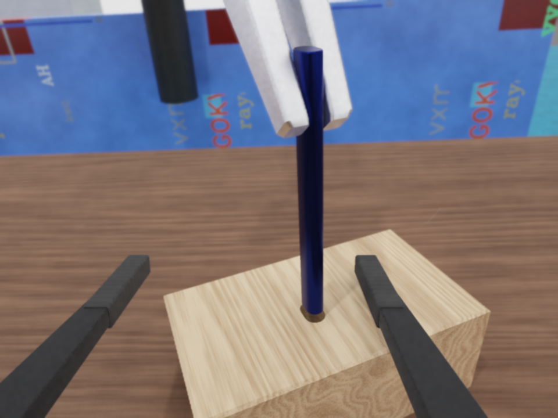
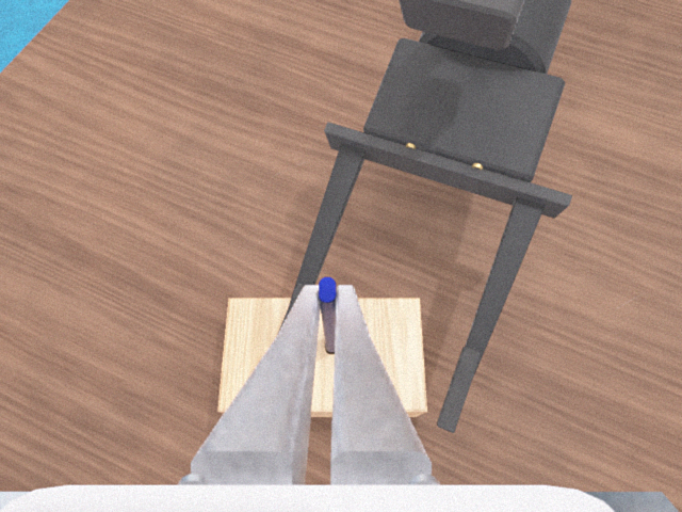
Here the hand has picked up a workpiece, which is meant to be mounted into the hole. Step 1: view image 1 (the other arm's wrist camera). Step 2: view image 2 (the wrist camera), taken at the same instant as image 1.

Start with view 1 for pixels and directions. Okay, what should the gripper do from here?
It's lined up and straight, so guide it straight in.
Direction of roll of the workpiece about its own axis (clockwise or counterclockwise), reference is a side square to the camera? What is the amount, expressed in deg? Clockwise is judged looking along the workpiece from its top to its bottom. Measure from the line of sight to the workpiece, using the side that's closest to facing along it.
26° counterclockwise
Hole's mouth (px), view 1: [312, 311]
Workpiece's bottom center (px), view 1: [312, 305]
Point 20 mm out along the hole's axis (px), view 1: [311, 267]
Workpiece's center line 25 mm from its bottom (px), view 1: [311, 247]
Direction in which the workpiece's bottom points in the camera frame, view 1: [0.05, 0.87, 0.50]
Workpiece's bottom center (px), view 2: [331, 343]
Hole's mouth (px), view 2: [331, 344]
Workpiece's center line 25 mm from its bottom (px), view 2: [330, 331]
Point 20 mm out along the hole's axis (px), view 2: [331, 335]
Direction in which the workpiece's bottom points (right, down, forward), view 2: [0.00, 0.39, 0.92]
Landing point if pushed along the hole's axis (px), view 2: [331, 344]
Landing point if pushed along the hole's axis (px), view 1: [312, 311]
